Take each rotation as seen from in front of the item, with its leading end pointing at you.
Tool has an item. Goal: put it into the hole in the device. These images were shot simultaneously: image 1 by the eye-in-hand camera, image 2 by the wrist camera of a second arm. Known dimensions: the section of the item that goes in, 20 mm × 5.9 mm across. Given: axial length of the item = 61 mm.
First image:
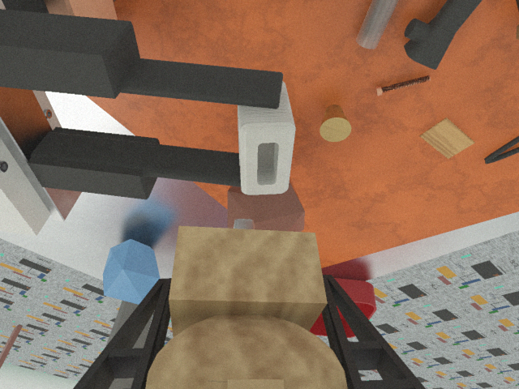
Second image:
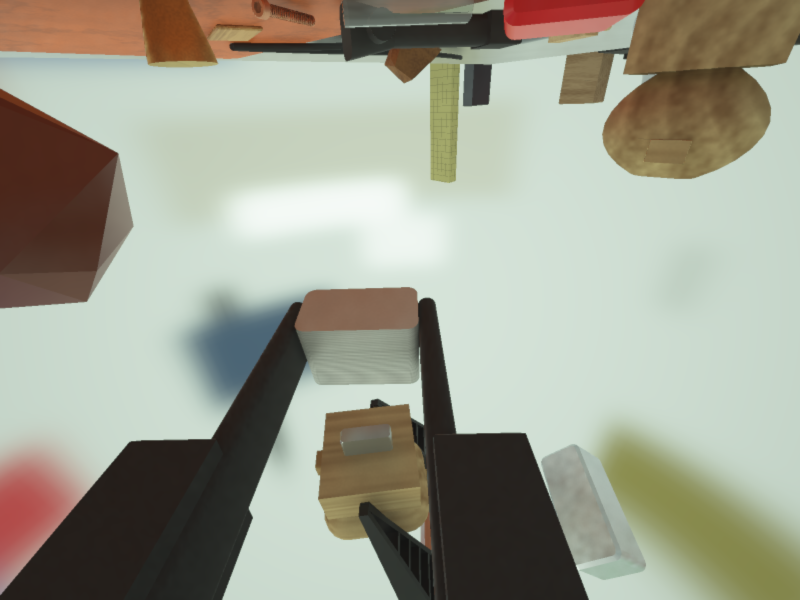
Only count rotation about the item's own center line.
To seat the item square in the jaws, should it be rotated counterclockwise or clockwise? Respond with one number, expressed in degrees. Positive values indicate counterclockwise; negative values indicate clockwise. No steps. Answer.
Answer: -7
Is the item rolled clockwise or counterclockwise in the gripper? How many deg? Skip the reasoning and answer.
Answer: Counterclockwise, 7 deg
